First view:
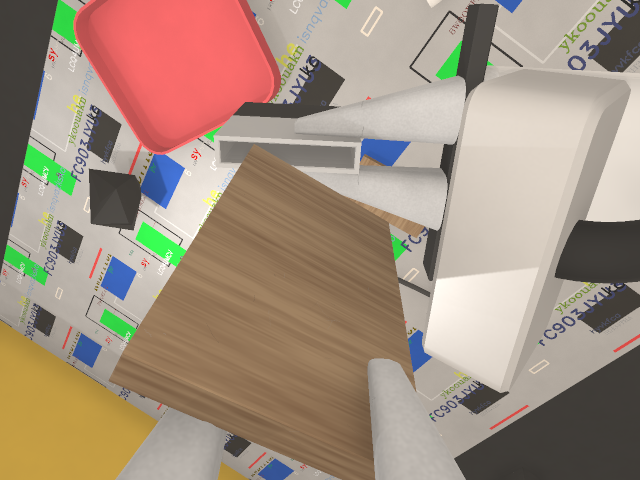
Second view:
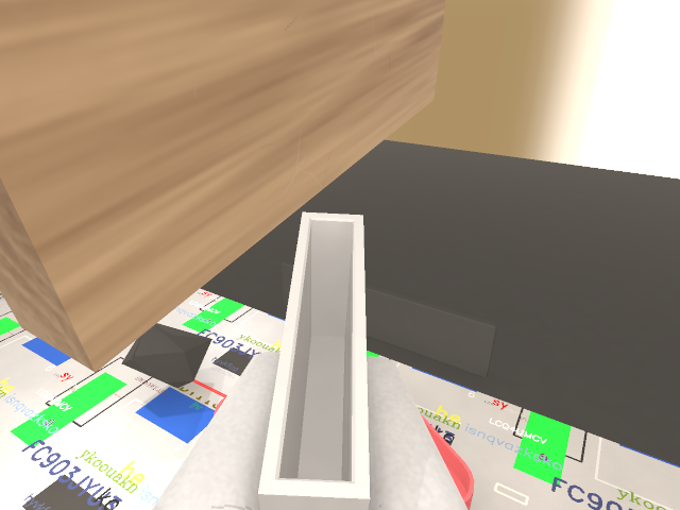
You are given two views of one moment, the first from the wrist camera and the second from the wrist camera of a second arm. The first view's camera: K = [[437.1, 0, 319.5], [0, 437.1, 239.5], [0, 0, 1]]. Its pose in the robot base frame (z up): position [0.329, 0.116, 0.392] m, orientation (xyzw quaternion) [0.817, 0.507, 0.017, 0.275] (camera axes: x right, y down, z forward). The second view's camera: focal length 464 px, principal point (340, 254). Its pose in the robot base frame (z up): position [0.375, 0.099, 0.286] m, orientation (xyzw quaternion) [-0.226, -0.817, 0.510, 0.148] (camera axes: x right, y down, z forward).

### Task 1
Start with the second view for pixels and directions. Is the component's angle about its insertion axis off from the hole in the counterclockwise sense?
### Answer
No.

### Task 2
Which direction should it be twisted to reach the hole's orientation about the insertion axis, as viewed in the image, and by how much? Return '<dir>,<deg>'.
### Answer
counterclockwise,28

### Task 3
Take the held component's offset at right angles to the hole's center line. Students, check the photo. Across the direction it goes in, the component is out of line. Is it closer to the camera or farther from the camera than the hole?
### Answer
Closer

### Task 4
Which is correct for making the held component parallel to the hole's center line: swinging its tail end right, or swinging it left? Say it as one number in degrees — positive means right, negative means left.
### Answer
2

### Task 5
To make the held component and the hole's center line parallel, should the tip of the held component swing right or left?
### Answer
Left

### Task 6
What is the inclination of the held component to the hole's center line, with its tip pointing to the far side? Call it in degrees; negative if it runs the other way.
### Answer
-3

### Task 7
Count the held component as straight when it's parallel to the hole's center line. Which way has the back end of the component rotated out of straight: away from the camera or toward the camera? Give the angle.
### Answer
Away from the camera, 3°

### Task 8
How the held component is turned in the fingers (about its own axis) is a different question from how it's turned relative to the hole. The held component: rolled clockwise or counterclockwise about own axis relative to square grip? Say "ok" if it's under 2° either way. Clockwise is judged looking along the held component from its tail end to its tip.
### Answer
Clockwise
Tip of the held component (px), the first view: (318, 192)
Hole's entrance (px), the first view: (287, 155)
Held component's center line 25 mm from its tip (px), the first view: (312, 232)
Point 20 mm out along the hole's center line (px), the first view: (282, 173)
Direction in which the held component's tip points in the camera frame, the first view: [0.06, -0.49, 0.87]
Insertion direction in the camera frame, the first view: [0.02, -0.46, 0.89]
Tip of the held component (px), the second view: (304, 173)
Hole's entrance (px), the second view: (326, 313)
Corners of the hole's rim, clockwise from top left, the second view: (311, 218), (353, 220), (351, 479), (278, 476)
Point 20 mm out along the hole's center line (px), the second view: (329, 198)
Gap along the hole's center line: 29.9 mm
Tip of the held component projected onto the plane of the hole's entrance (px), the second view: (306, 380)
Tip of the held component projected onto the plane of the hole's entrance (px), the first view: (320, 162)
